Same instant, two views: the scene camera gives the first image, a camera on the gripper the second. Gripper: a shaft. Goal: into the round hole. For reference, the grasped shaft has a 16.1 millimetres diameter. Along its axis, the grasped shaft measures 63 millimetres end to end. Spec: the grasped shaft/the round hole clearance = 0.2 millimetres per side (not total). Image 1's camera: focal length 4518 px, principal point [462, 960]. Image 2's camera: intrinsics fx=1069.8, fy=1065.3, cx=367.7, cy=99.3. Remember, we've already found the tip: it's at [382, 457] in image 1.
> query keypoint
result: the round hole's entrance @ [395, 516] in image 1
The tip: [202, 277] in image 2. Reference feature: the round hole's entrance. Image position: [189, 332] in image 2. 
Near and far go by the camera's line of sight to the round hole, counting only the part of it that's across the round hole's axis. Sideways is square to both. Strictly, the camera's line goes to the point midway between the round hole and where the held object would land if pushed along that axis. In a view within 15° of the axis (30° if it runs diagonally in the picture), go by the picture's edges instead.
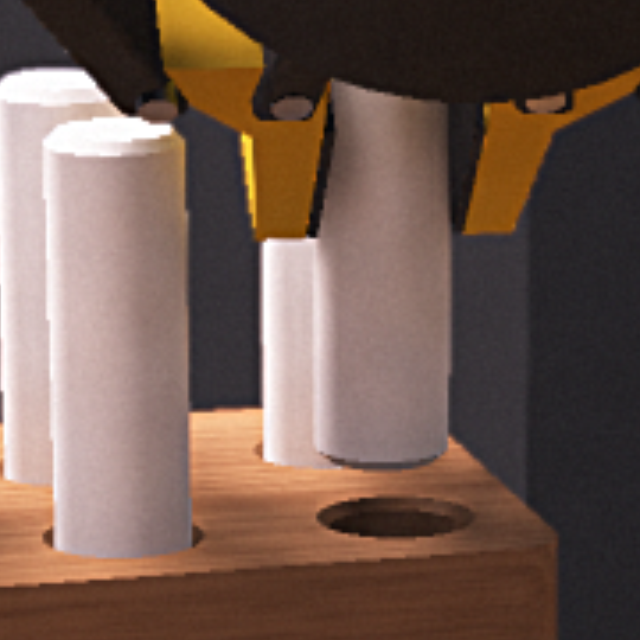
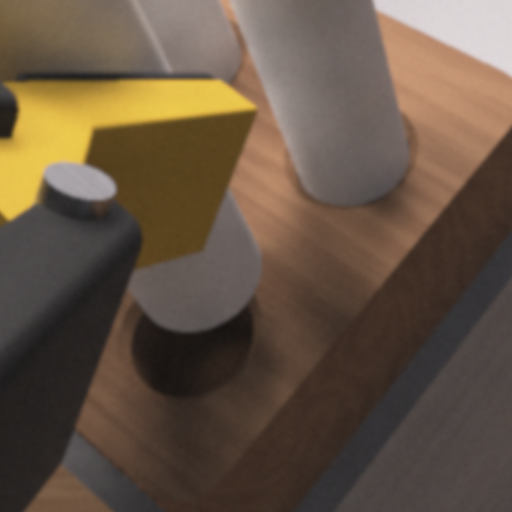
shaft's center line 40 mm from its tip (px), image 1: [381, 125]
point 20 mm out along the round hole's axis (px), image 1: [395, 353]
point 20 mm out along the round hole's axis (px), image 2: [136, 256]
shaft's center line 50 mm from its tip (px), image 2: [42, 14]
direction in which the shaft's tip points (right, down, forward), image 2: [0.17, 0.60, 0.78]
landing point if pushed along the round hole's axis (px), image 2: [215, 299]
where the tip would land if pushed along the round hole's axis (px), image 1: [382, 505]

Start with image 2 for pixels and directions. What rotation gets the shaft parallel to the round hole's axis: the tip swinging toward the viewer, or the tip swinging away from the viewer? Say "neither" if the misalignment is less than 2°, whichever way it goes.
neither

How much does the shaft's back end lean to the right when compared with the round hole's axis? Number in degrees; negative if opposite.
0

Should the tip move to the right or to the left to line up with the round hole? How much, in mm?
left, 5.0 mm

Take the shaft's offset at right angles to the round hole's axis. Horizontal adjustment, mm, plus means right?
-5.0 mm

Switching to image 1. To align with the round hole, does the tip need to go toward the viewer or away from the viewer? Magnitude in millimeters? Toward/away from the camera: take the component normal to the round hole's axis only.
toward, 5.1 mm
